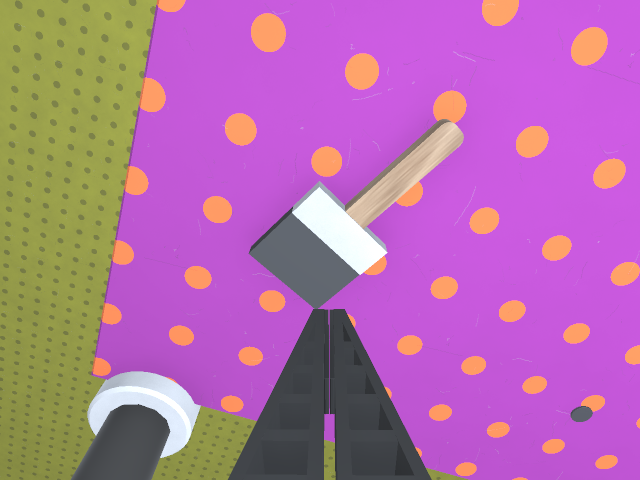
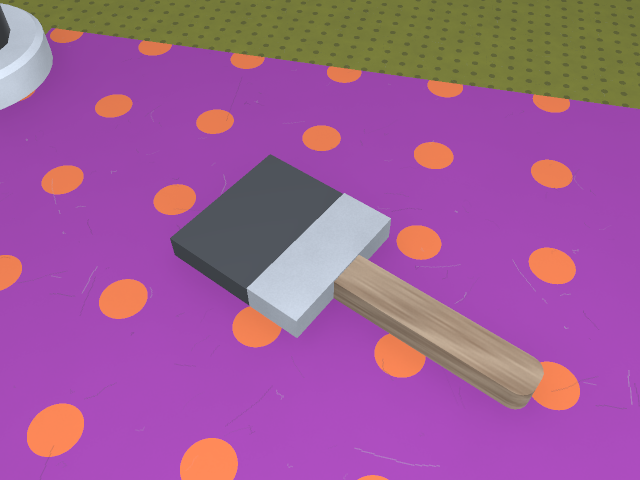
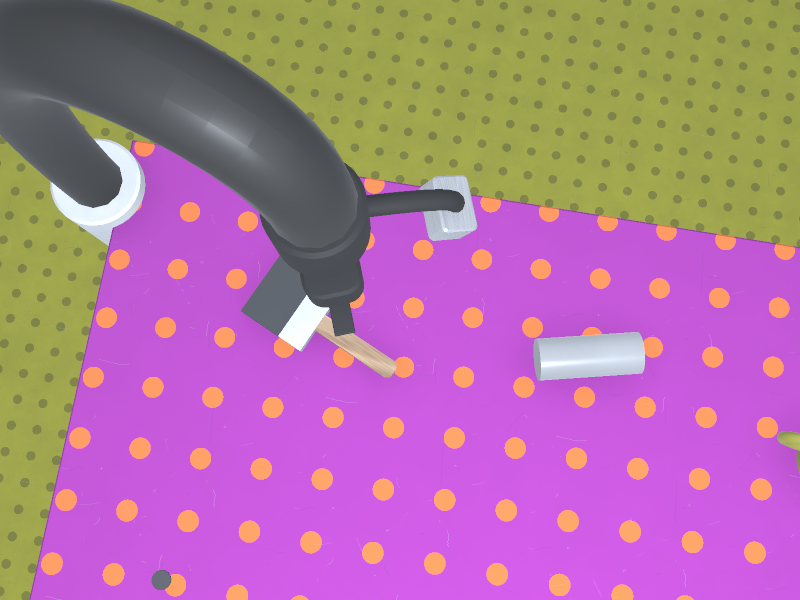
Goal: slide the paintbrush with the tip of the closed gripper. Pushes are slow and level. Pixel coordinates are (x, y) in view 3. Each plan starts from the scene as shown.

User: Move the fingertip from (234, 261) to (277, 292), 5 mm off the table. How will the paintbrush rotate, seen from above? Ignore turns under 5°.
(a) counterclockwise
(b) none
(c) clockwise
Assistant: b

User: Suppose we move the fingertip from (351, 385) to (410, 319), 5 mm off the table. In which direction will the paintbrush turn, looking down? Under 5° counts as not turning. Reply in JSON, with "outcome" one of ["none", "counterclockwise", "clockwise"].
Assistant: {"outcome": "counterclockwise"}

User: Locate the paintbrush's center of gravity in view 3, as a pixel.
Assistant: (311, 317)

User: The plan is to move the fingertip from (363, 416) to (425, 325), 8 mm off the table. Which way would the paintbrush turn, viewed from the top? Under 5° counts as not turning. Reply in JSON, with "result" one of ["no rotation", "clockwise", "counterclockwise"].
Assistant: {"result": "counterclockwise"}

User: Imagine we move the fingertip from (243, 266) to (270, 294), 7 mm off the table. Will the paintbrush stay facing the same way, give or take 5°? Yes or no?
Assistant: Yes

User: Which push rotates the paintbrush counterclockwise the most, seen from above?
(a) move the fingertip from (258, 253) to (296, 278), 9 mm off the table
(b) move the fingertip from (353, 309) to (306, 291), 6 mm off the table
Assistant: (b)
